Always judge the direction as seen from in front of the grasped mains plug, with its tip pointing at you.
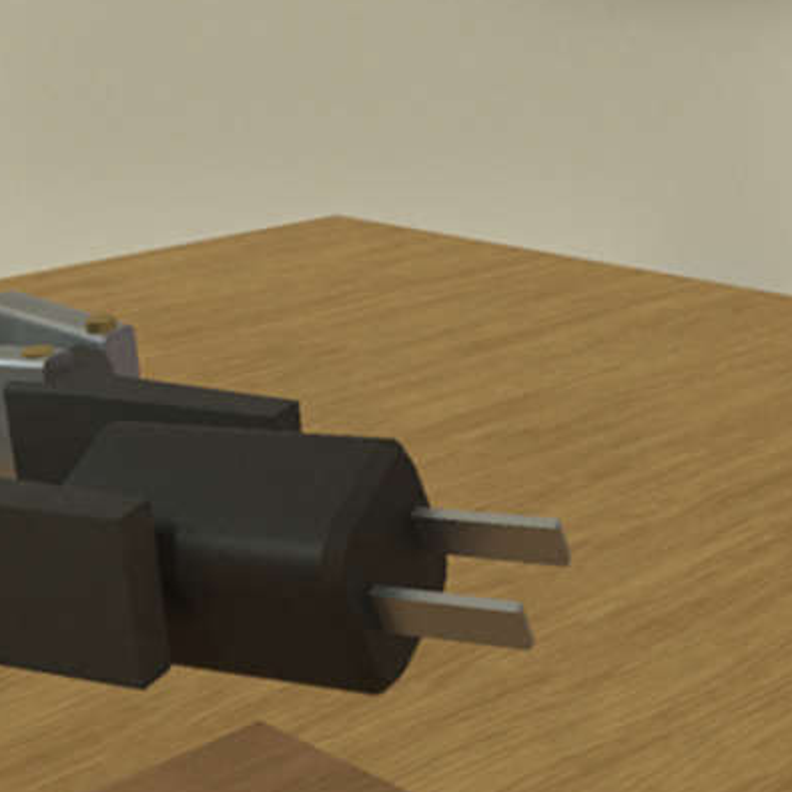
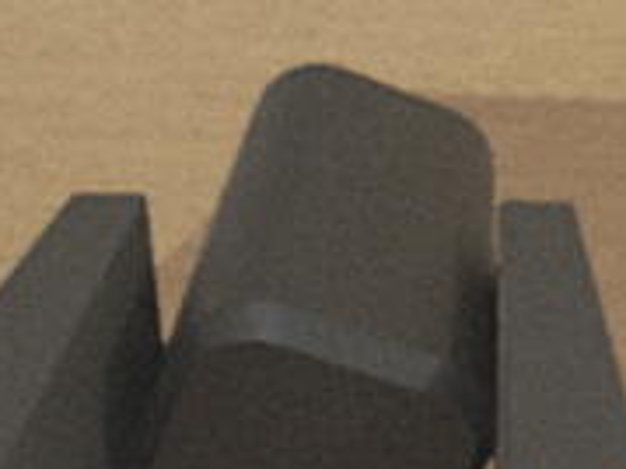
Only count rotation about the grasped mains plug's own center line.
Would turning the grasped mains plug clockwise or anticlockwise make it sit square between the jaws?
clockwise
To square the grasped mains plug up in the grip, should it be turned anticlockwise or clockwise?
clockwise
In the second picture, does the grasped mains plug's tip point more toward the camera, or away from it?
away
